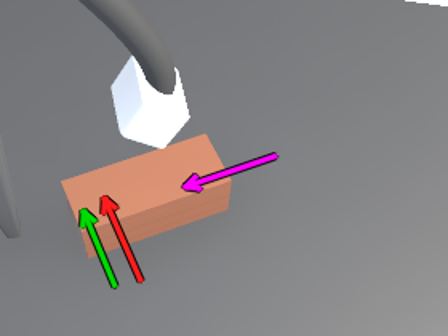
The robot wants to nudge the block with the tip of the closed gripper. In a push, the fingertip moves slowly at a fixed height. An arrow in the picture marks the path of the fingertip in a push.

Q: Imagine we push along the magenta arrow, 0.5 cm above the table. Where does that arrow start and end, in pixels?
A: From (274, 156) to (185, 186)

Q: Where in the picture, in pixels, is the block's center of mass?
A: (147, 195)

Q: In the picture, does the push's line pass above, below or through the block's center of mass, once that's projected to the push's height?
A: Through it

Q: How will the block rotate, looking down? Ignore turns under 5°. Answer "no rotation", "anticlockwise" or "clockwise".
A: no rotation
